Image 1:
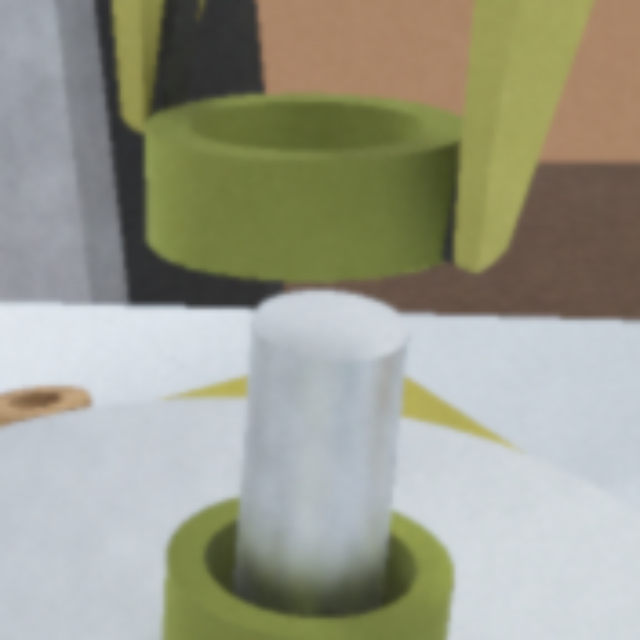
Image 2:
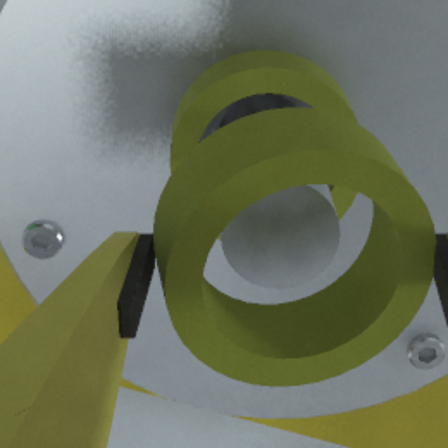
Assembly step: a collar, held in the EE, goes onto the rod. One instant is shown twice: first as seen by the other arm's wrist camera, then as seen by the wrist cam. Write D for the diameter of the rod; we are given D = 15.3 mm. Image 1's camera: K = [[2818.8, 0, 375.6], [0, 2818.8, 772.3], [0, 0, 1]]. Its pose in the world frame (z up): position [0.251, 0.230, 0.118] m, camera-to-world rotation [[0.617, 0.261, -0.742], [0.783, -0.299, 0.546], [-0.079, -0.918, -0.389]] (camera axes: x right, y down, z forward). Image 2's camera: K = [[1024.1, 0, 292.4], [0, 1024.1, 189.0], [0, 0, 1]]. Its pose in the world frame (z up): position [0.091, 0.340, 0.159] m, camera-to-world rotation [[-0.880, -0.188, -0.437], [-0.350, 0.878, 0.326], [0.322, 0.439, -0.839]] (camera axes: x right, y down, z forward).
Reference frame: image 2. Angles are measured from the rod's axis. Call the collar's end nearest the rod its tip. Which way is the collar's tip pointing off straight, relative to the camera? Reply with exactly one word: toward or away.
toward
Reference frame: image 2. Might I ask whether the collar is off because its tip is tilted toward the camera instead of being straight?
Yes
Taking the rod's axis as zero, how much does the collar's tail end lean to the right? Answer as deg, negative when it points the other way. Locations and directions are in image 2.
7.8
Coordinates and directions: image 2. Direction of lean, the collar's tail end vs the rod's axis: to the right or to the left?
right
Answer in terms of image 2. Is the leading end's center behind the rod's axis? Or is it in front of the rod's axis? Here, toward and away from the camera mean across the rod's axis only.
in front
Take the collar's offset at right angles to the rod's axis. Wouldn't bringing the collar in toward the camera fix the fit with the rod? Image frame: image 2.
No
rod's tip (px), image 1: (330, 325)
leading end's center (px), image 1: (308, 241)
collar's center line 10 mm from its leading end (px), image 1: (308, 133)
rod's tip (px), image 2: (280, 235)
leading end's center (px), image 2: (281, 224)
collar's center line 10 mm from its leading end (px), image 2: (302, 271)
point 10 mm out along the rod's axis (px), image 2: (286, 271)
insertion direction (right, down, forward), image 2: [-0.08, -0.38, 0.92]
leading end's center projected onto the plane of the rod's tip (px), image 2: (275, 188)
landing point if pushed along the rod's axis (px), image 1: (299, 350)
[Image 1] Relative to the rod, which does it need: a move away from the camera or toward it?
away
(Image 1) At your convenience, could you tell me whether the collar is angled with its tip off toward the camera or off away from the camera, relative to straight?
Toward
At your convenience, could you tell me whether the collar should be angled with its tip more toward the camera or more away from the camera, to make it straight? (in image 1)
Away
